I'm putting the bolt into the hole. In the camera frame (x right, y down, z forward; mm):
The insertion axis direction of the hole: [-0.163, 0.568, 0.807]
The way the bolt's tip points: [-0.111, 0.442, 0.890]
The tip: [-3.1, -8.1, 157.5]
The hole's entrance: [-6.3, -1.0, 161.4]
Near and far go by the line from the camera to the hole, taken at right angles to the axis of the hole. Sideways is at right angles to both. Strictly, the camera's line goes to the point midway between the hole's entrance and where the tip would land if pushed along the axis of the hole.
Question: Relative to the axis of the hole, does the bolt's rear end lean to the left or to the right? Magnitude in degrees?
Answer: 1.4° left
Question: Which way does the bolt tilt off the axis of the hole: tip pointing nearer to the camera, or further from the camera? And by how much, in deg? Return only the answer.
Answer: 9.1° further
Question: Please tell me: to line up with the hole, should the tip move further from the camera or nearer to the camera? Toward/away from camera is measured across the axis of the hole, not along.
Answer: nearer
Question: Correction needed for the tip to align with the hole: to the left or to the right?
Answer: left
